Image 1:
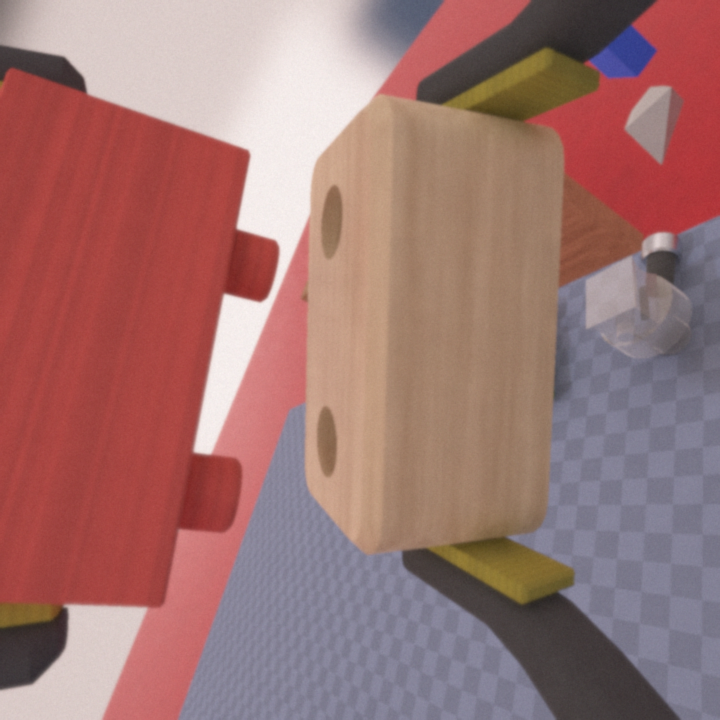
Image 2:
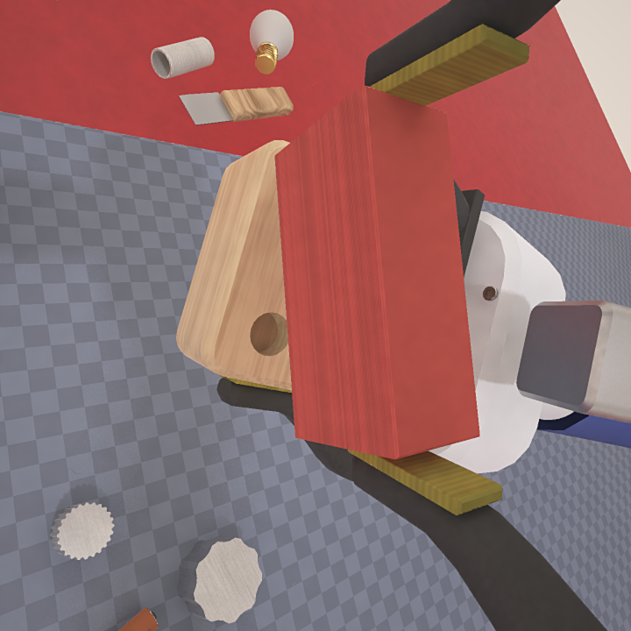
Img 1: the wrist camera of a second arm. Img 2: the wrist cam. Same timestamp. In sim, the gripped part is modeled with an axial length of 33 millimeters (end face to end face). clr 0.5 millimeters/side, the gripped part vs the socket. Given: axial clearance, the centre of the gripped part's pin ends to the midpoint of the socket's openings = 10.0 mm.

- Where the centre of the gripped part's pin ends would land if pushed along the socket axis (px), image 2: [283, 296]
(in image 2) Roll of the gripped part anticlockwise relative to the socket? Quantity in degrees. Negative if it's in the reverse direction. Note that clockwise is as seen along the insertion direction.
+16
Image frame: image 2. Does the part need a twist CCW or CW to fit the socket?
It needs a 16° twist CW.
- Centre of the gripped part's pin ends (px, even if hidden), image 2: [305, 298]
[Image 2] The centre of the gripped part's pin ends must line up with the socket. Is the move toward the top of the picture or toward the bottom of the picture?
Up
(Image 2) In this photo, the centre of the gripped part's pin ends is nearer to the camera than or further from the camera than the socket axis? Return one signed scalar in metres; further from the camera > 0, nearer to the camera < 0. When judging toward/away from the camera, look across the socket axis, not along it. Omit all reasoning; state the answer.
-0.001
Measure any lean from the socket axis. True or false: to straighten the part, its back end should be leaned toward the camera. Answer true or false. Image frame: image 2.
true
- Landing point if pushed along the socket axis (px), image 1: [328, 376]
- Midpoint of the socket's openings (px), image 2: [288, 270]
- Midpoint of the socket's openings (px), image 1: [328, 333]
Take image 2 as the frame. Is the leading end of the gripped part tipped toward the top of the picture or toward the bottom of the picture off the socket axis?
Down
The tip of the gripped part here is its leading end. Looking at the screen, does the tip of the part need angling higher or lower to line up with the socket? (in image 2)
Higher
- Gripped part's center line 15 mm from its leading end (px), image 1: [129, 353]
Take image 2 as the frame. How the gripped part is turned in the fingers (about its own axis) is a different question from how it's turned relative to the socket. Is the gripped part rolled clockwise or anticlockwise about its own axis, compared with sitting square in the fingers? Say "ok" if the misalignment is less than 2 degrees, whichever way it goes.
ok
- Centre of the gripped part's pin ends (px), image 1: [254, 377]
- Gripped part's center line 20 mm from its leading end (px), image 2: [369, 282]
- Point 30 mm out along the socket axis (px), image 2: [371, 270]
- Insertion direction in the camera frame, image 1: [0.94, 0.00, 0.34]
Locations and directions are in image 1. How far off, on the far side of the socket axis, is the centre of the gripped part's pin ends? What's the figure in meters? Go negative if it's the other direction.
0.000
